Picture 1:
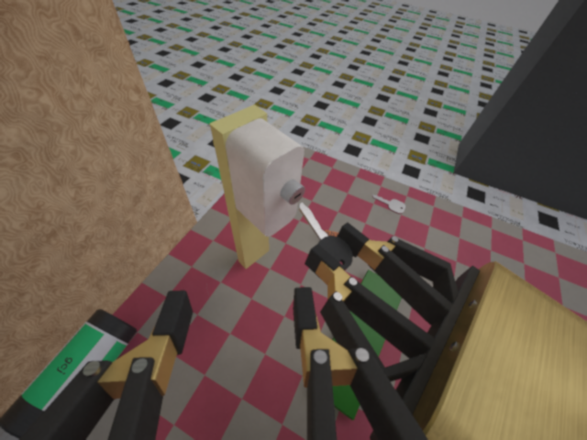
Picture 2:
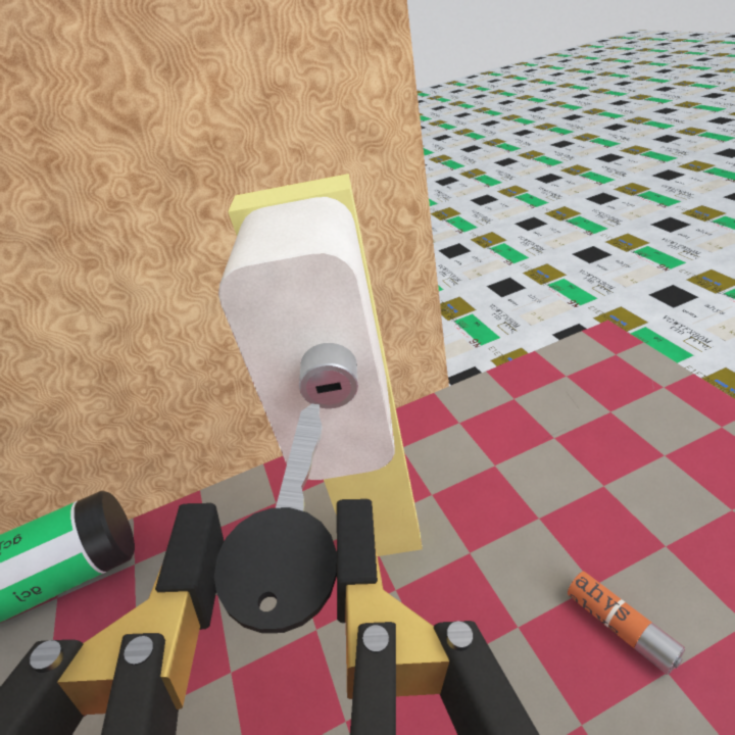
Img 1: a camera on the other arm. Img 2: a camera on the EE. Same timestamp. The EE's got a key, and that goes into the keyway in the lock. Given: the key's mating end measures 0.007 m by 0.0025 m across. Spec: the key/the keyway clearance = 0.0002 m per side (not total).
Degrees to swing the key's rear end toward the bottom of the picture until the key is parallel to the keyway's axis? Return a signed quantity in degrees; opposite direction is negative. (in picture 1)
-15

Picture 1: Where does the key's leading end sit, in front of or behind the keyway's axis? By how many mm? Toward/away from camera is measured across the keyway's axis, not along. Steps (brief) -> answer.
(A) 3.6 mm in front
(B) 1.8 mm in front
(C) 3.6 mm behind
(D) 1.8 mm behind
Picture 1: tip at (300, 203), keyway at (297, 196)
Picture 2: tip at (315, 406), keyway at (328, 387)
Let g be the gap along the axis, d the offset away from picture 1's camera, and s the offset downward in picture 1
s ≈ 3.2 mm
In picture 1 it looks 5.6 mm out along the axis: 0.9 g + 0.43 d = 5.6
In picture 2 it looks -3.5 mm across the axis (right is positive): 0.74 d - 0.67 s = -3.5
Solving: g = 7.1 mm, d = -1.8 mm
Answer: B

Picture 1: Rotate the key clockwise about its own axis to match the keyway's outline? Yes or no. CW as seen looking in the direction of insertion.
No

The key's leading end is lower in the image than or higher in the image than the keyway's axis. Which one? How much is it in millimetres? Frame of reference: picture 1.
3.2 mm lower
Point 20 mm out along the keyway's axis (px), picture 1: (316, 211)
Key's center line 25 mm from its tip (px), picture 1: (318, 230)
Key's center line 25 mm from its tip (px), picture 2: (296, 486)
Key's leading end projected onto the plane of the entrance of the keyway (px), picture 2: (316, 390)
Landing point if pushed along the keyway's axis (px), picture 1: (294, 198)

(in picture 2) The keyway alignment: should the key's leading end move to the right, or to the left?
Right
